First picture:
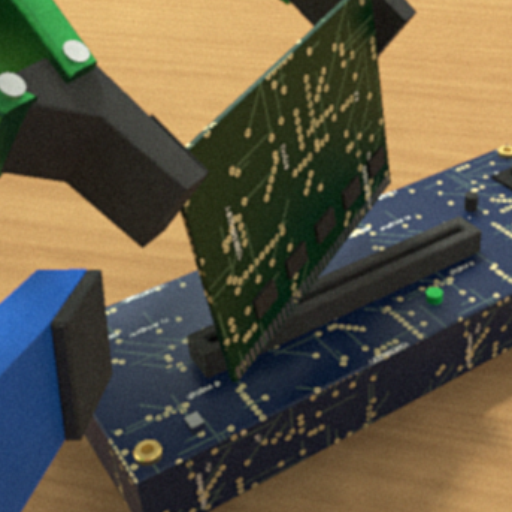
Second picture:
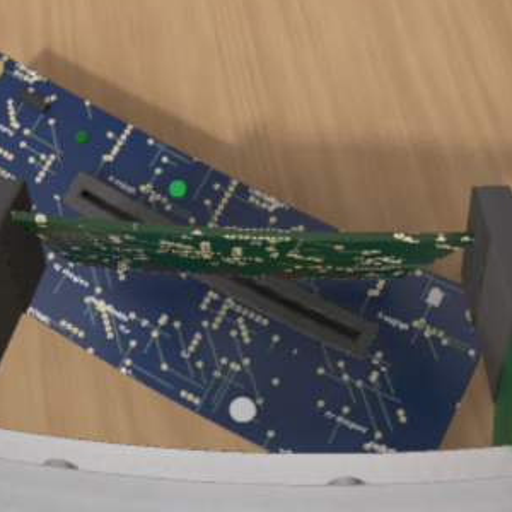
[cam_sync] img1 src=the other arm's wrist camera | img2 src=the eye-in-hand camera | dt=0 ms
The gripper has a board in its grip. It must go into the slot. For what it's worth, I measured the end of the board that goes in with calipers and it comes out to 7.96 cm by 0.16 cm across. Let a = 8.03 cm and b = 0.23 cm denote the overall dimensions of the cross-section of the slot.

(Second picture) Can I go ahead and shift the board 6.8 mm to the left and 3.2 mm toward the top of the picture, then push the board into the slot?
Not yet. Tilt the board's tail end 7 deg to the left and 3 deg toward the top of the picture, pivoting on its leading end. Turn it 26 deg clockwise, as seen from its tail end. Then make that move, and guide it straight in.
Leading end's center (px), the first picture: [319, 271]
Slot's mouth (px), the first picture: [344, 279]
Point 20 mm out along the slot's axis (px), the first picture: [342, 214]
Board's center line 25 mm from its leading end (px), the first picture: [305, 193]
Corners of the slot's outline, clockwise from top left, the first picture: [210, 335], [455, 226], [460, 230], [214, 340]
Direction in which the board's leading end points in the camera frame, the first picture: [0.14, 0.76, 0.63]
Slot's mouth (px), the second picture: [212, 263]
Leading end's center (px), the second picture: [237, 273]
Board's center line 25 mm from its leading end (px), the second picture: [240, 260]
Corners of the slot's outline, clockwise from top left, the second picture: [87, 189], [356, 329], [352, 337], [82, 196]
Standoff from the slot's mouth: 5.8 mm
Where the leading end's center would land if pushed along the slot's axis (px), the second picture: [239, 277]
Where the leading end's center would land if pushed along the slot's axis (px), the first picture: [320, 289]

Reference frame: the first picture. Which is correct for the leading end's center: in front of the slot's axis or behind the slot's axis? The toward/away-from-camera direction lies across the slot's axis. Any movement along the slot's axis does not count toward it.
In front

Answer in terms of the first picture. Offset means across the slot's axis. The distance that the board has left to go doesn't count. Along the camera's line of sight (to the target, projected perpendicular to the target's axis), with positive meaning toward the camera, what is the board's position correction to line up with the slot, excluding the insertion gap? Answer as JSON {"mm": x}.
{"mm": -4.3}
